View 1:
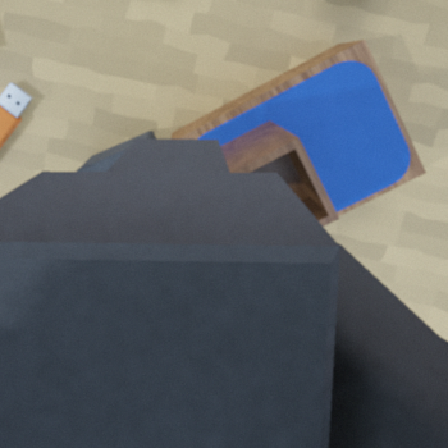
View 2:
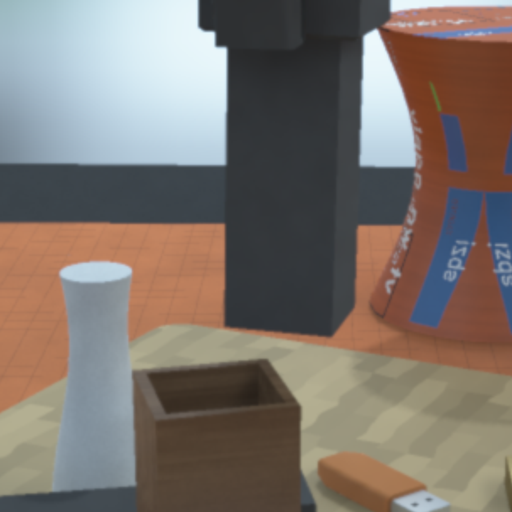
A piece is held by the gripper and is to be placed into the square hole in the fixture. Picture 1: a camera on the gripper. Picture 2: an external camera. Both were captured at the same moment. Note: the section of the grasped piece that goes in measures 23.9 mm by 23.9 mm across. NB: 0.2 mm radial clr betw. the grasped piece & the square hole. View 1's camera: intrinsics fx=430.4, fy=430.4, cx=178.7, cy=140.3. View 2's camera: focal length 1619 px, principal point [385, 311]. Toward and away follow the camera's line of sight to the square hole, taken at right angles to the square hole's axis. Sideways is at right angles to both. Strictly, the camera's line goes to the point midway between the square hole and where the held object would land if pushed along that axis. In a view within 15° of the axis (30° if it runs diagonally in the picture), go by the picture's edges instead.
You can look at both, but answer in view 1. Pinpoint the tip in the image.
[177, 178]
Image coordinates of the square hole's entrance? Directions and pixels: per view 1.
[277, 200]
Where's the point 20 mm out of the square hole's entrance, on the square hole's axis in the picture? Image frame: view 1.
[293, 222]
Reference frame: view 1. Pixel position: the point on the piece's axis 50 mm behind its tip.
[166, 243]
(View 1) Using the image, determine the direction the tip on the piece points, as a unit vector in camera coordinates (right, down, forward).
[0.03, -0.15, 0.99]
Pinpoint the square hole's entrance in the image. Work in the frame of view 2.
[214, 387]
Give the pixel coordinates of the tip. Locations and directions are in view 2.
[291, 317]
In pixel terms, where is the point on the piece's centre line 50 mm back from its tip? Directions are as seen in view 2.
[296, 93]
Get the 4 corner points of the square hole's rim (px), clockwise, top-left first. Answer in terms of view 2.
[145, 373], [258, 363], [285, 402], [166, 414]
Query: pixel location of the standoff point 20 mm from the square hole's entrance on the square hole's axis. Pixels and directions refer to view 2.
[212, 295]
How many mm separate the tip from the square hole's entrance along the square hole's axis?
6.0 mm
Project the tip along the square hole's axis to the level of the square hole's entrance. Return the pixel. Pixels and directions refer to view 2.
[291, 342]
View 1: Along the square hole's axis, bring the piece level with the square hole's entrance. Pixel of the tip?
[177, 174]
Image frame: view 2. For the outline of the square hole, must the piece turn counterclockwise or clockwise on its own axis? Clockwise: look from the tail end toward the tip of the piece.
Counterclockwise
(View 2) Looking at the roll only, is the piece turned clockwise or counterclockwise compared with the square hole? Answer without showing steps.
Clockwise
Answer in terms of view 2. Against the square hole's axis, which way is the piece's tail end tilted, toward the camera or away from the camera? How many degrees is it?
Away, 1 degree
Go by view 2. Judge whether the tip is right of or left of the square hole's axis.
Right
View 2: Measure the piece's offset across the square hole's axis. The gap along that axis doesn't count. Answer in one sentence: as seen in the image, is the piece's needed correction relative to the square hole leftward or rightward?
Its needed correction is leftward.
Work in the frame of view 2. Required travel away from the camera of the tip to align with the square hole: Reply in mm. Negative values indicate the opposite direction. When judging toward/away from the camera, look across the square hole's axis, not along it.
-27.9
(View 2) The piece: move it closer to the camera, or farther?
Closer
